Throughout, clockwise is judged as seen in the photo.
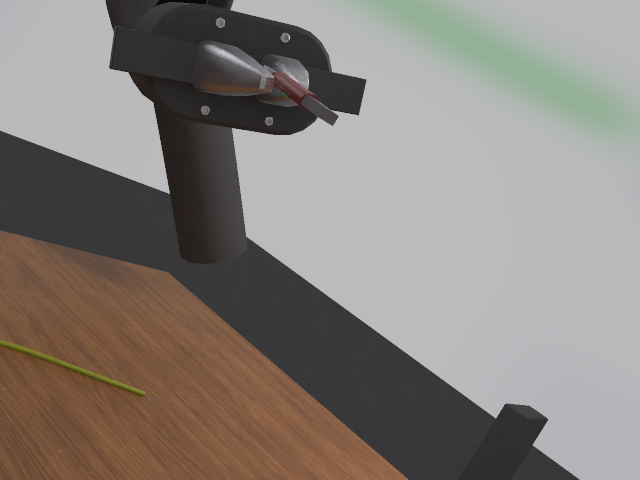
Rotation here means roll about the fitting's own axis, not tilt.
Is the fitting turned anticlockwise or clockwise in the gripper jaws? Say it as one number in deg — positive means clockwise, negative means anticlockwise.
19
